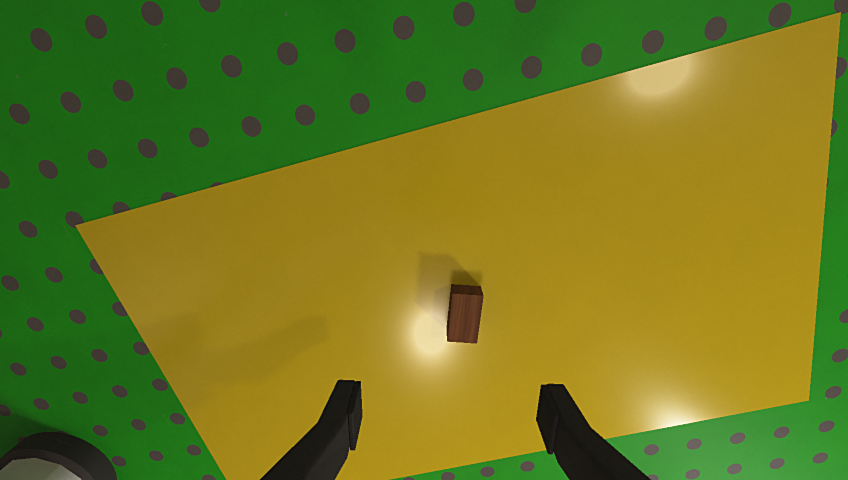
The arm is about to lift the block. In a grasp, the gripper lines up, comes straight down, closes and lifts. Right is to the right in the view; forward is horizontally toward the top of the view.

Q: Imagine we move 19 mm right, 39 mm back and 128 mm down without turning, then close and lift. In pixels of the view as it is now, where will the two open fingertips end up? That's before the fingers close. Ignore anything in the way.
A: (419, 313) and (509, 315)

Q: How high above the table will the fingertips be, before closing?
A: 8 mm

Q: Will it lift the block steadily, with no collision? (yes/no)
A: yes
